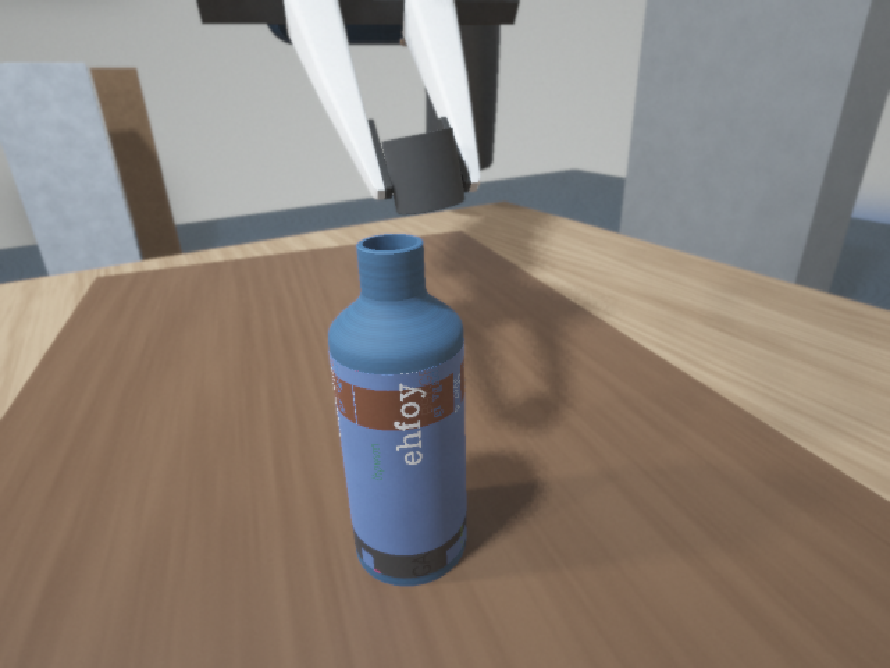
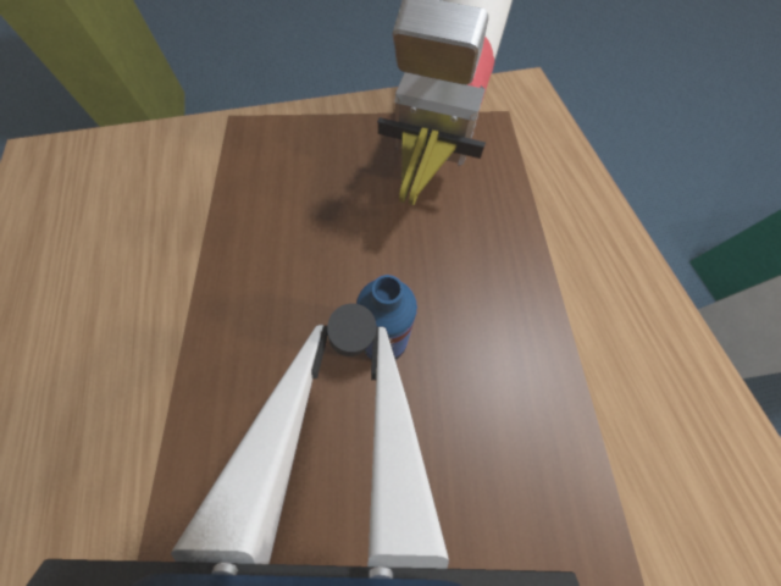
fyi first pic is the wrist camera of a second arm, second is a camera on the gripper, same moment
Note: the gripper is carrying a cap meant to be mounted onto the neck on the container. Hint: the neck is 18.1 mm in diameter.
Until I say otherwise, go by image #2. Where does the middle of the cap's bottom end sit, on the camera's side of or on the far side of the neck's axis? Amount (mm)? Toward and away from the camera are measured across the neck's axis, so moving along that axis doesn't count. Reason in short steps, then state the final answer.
Image #2: lower end at (349, 334), neck at (387, 288)
Image #1: lower end at (431, 206), neck at (390, 242)
Let g be the gap along the axis, d the offset away from image #2's camera, and s the offset to the right in image #2
s ≈ -22.2 mm
In image #2 it looks -25.4 mm out along the axis: 0.41 g + 0.9 d + 0.13 s = -25.4
In image #1 it looks 10.8 mm out along the axis: 0.96 g - 0.27 d - 0.08 s = 10.8
Solving: g = 2.1 mm, d = -26.0 mm
Answer: 26.0 mm to the camera's side
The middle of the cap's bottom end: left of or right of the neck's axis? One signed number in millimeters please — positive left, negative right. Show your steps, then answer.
Lower end at (349, 334), neck at (387, 288)
Gap along the axis ≈ 2.1 mm
Pushed straight on, it lands at (350, 335)
Its miss has a component of 40.4 px left
Scale that way ≈ 1.82 px/mm
Offset = 40.4 / 1.82 = 22.2 mm
Answer: 22.2
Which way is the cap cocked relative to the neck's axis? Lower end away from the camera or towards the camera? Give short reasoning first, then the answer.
Lower end at (349, 334)
20 mm back along its center line: (351, 328)
If it were straight, that would be at (346, 322)
The difference has a component of 5.5 px towards the camera
At about 2.03 px/mm, that's 5.5 / 2.03 = 2.7 mm
Its tail end leans asin(2.7 / 20) = 8° that way, so its lower end points away from the camera
Answer: away
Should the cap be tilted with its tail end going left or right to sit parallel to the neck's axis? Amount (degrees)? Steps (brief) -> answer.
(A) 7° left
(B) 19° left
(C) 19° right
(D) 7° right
Lower end at (349, 334)
20 mm back along its center line: (351, 328)
If it were straight, that would be at (346, 322)
The difference has a component of 5.0 px right
At about 2.14 px/mm, that's 5.0 / 2.14 = 2.3 mm
Its tail end leans asin(2.3 / 20) = 7° that way, so its lower end points left
Answer: A
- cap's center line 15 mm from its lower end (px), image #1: (421, 159)
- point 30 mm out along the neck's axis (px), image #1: (381, 124)
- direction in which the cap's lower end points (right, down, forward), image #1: [0.18, 0.92, 0.34]
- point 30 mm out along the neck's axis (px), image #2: (389, 263)
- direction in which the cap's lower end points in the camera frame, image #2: [-0.15, 0.29, 0.95]
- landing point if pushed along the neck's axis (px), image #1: (431, 212)
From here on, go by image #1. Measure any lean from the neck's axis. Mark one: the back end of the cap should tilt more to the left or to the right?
right
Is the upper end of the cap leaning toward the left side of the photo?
Yes
